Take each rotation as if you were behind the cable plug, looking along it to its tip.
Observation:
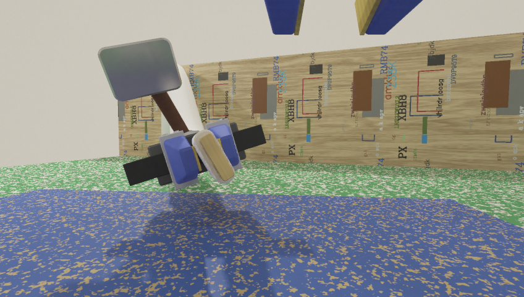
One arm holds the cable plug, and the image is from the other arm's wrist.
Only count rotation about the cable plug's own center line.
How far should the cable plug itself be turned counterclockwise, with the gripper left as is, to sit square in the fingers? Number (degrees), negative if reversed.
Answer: 13.1

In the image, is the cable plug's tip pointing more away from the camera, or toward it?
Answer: toward
